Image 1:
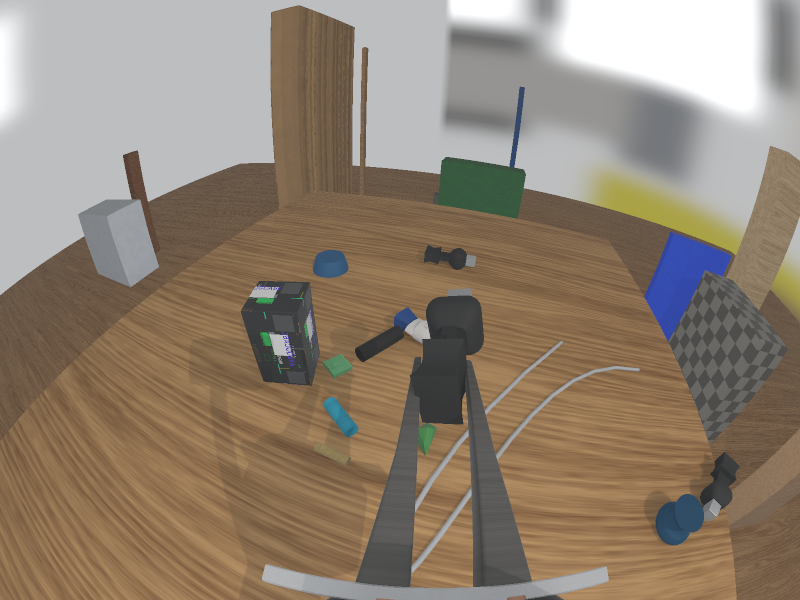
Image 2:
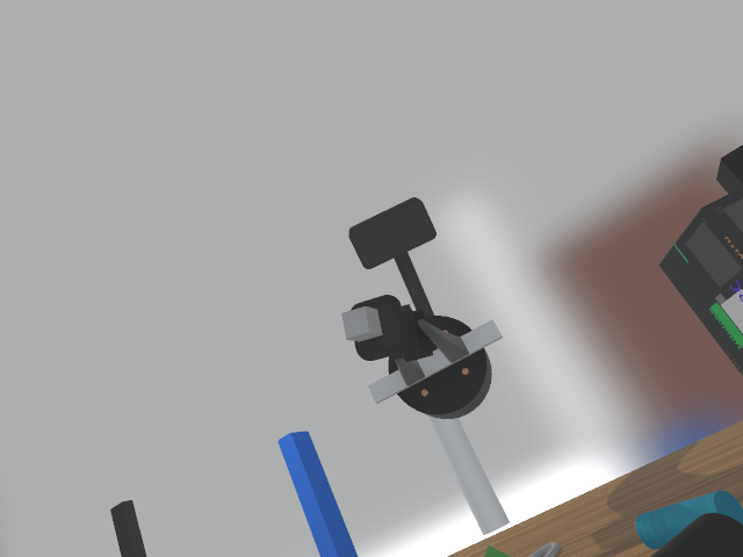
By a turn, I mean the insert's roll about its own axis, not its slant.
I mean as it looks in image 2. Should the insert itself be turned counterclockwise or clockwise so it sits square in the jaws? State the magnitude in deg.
Counterclockwise, 15°

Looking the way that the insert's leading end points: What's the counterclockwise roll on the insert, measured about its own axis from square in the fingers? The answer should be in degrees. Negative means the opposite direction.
15

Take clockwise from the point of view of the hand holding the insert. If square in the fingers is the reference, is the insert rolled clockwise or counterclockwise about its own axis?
Counterclockwise

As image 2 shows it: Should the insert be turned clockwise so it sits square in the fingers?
No
